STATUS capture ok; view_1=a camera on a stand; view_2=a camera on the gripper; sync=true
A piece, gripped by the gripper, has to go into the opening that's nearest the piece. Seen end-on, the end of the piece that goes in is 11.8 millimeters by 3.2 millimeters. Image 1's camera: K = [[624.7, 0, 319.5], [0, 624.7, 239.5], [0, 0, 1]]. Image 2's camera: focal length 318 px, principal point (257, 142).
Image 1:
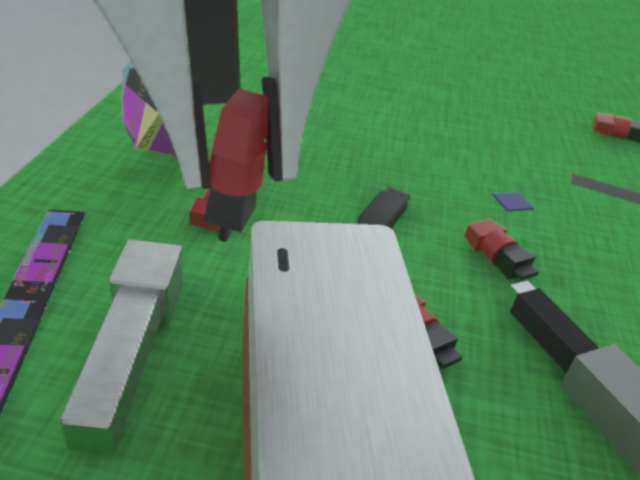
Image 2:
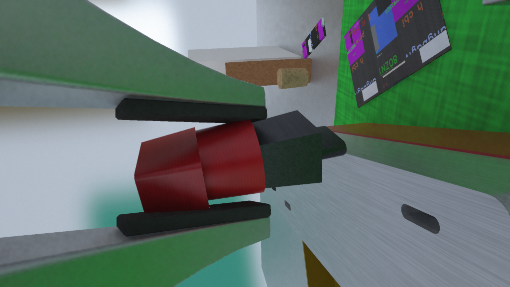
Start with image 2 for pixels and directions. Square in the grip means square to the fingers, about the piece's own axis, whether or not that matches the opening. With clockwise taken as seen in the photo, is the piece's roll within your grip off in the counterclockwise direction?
No
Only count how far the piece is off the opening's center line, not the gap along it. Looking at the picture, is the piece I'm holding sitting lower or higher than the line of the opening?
higher
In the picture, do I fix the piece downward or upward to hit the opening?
Fix it downward in the picture.
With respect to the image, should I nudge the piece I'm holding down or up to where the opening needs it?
down
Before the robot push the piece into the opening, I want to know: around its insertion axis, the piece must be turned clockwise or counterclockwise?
Counterclockwise
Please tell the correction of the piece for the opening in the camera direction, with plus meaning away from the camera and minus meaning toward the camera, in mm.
-1.3 mm
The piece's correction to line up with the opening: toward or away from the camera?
Toward
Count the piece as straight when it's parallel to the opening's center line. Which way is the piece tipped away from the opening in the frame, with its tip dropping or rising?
rising
